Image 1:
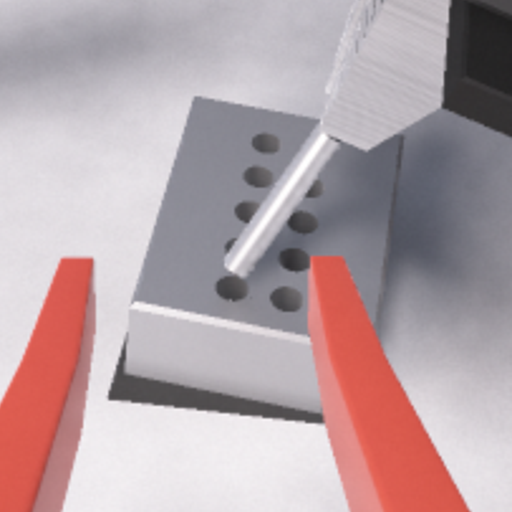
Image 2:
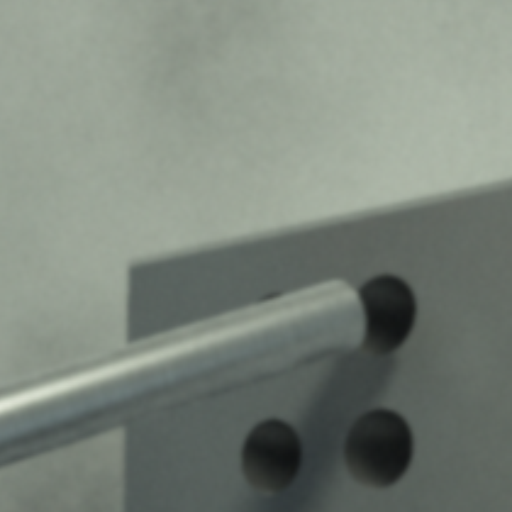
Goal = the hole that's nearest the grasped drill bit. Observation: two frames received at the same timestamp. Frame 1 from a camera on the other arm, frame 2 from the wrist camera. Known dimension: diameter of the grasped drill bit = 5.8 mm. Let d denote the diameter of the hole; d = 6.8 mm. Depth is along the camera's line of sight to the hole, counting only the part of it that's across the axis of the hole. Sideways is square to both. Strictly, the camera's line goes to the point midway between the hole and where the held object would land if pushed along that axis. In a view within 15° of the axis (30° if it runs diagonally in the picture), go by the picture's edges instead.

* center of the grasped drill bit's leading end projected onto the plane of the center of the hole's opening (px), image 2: (381, 322)
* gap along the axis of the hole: 4.8 mm
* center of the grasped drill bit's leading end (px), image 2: (348, 313)
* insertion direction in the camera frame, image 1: [-0.08, 0.70, 0.71]
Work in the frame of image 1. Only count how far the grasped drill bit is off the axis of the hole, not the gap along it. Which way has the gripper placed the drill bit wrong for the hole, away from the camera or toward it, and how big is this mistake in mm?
Away from the camera, 0.6 mm.
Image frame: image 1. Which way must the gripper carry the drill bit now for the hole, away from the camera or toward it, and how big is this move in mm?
Toward the camera, 0.6 mm.
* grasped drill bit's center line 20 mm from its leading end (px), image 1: (289, 190)
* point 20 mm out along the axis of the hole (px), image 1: (242, 217)
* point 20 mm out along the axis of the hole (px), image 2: (230, 272)
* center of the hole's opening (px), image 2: (381, 315)
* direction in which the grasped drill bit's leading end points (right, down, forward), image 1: [-0.51, 0.76, 0.39]
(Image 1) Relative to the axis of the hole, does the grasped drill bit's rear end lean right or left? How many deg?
24 degrees right
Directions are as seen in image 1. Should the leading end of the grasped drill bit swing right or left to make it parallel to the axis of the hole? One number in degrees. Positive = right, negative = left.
24
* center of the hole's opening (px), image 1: (232, 288)
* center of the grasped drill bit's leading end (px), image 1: (234, 269)
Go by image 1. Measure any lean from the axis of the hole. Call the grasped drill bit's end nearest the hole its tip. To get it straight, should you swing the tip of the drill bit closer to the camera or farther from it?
farther
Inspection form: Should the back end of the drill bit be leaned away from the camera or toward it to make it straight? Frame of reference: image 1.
The back end should be leaned 21° toward the camera.
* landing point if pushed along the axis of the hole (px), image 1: (232, 286)
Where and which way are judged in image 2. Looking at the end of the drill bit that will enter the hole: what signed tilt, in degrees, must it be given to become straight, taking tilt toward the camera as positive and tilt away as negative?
-16°
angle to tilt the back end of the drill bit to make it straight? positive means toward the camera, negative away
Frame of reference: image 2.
+16°
